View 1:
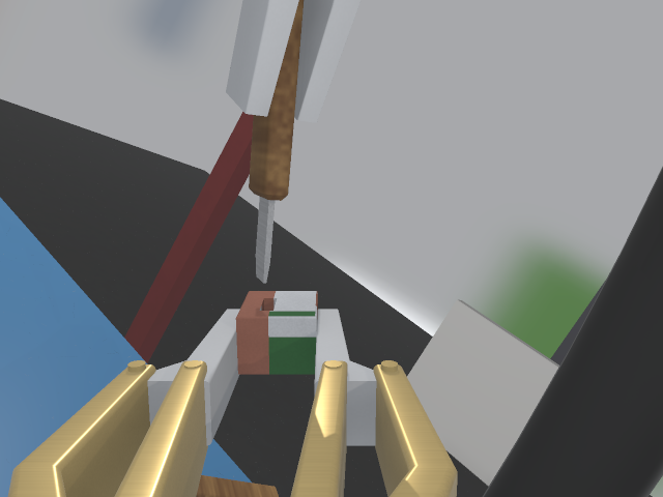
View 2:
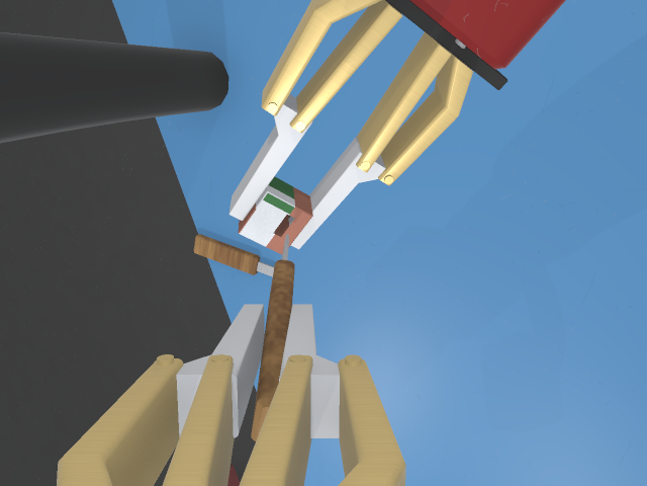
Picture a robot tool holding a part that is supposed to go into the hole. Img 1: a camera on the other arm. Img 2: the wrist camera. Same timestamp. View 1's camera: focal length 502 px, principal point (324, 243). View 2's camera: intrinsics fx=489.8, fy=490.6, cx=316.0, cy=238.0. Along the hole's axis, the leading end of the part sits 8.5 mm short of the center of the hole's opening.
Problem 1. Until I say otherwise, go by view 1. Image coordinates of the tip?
(261, 279)
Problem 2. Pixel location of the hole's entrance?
(268, 304)
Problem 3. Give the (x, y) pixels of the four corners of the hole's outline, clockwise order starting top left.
(264, 298), (277, 298), (273, 310), (259, 310)
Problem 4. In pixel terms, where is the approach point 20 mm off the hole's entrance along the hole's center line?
(267, 250)
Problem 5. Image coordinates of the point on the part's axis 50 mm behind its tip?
(271, 140)
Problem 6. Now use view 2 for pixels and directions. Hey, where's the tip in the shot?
(286, 241)
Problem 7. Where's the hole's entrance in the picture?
(284, 225)
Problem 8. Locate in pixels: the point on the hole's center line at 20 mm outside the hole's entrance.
(285, 248)
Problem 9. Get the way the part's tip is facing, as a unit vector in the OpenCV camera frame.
[0.00, -0.54, 0.84]
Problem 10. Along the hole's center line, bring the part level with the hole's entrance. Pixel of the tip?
(285, 232)
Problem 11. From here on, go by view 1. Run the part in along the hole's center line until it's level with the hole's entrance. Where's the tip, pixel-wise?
(261, 301)
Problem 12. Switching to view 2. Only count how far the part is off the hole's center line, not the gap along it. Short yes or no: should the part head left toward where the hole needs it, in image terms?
Yes
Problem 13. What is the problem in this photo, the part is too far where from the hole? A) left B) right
B
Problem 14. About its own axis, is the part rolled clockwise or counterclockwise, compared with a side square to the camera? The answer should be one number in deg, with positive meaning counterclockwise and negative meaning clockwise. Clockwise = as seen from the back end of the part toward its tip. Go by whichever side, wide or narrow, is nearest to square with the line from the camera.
-3
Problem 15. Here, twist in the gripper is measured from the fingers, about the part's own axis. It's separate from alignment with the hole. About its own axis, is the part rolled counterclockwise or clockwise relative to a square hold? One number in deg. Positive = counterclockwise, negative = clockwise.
-10
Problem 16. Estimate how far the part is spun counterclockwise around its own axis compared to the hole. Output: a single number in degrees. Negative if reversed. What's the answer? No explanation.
24
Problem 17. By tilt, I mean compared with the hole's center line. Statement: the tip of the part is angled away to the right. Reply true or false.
true
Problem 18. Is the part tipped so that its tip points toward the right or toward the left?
Its tip points toward the right.
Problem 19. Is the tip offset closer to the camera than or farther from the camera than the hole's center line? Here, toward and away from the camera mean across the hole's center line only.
farther
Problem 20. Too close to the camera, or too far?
Too far.
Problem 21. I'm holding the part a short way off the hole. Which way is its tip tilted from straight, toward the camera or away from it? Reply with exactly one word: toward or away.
away
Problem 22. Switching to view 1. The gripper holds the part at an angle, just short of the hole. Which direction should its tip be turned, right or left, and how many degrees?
Right, 6 degrees
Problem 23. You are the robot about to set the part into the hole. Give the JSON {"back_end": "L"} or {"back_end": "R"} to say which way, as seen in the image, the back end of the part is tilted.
{"back_end": "R"}
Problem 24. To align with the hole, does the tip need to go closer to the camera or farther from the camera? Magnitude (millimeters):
closer, 3.1 mm
